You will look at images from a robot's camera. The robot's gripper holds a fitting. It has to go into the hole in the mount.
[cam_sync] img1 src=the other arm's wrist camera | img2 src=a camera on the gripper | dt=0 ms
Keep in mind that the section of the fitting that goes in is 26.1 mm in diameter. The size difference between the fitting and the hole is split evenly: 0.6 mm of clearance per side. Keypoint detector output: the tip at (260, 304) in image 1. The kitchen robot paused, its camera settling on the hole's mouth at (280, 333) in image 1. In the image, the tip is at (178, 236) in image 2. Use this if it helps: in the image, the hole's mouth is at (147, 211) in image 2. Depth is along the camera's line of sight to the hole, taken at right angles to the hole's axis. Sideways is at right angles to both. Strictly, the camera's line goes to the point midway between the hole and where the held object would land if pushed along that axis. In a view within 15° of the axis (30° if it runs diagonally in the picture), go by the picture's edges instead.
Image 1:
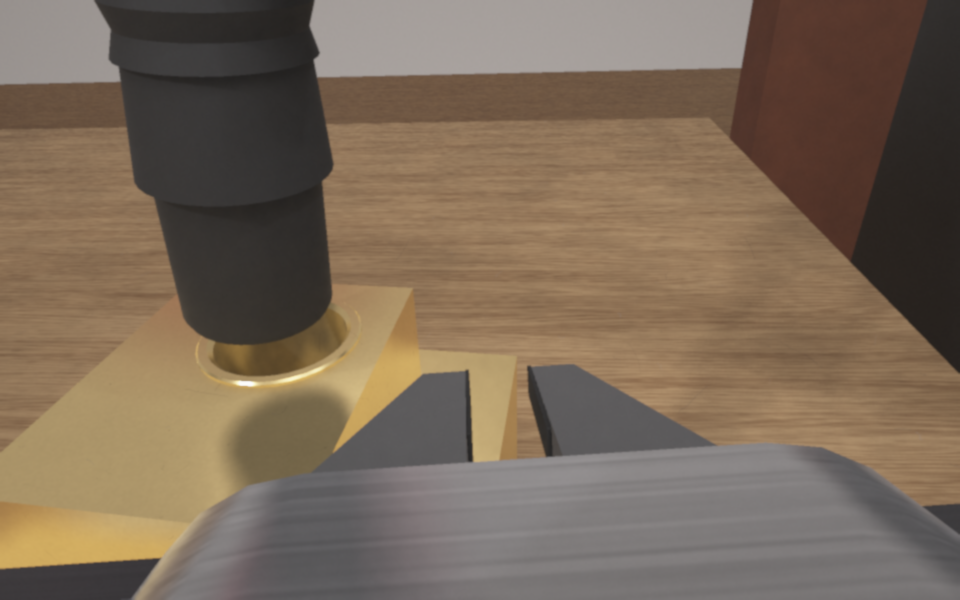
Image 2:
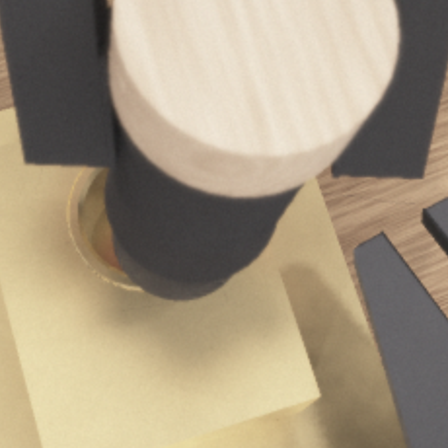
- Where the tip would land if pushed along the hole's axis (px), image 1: (274, 364)
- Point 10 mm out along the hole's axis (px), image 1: (271, 292)

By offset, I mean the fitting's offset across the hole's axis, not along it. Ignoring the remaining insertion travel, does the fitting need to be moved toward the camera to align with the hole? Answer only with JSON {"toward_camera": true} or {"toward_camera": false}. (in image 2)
{"toward_camera": false}

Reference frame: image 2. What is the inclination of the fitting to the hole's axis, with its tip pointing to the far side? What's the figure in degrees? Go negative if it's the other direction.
0
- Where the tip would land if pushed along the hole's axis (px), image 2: (178, 253)
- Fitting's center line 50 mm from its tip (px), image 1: (211, 9)
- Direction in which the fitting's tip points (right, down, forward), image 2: [-0.16, 0.30, 0.94]
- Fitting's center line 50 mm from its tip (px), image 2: (210, 150)
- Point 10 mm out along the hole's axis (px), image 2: (146, 197)

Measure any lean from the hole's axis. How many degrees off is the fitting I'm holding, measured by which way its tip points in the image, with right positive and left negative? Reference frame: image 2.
-5°

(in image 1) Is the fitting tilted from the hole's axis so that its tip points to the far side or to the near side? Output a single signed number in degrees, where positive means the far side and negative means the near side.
3
